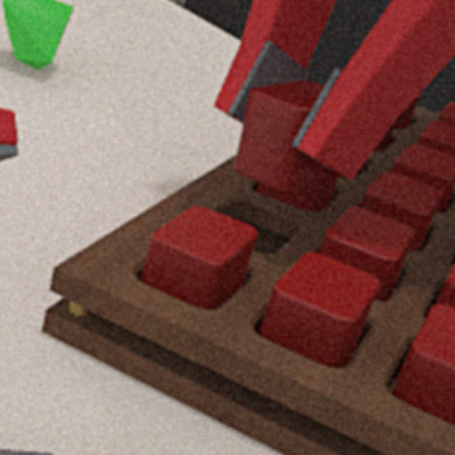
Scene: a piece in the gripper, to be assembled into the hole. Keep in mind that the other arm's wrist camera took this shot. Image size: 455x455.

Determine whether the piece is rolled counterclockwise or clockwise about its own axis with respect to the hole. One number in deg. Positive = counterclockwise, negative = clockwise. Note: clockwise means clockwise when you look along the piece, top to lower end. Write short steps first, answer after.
Across its lower end, its midline runs from x=259, y=162 to x=312, y=185
Matched to the hole, that would run from x=255, y=164 to x=316, y=182
So it's rolled about 17° clockwise
=> -17
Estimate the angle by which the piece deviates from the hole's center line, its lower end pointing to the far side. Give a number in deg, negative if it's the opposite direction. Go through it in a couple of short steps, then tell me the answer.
Lower end at x=285, y=173
20 mm back along its center line: x=304, y=95
If it were straight, that would be at x=309, y=96
The difference has a component of 0.2 px to the far side
At about 1.1 px/mm, that's 0.2 / 1.1 = 0.2 mm
Its top leans asin(0.2 / 20) = 1° that way, so its lower end points to the near side
=> -1
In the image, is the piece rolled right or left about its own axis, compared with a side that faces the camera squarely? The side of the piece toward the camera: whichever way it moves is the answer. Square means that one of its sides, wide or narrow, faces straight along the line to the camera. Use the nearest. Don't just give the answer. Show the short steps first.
Across its lower end, its midline runs from x=259, y=162 to x=312, y=185
Square to the camera, that would run from x=253, y=166 to x=318, y=180
So it's rolled about 32° left
=> left
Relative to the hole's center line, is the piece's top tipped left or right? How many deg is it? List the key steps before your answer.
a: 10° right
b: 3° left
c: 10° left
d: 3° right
Lower end at x=285, y=173
20 mm back along its center line: x=304, y=95
If it were straight, that would be at x=309, y=96
The difference has a component of 5.3 px left
At about 4.3 px/mm, that's 5.3 / 4.3 = 1.2 mm
Its top leans asin(1.2 / 20) = 3° that way, so its lower end points right
=> b
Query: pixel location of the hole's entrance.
x=253, y=224
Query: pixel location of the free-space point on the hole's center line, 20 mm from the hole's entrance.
x=274, y=151
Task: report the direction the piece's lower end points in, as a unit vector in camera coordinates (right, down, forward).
[-0.12, 0.89, 0.44]
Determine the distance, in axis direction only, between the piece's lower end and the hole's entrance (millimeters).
15.0
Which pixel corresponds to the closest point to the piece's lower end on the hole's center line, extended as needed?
x=269, y=170
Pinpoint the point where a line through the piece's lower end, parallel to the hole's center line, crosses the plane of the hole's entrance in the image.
x=268, y=226
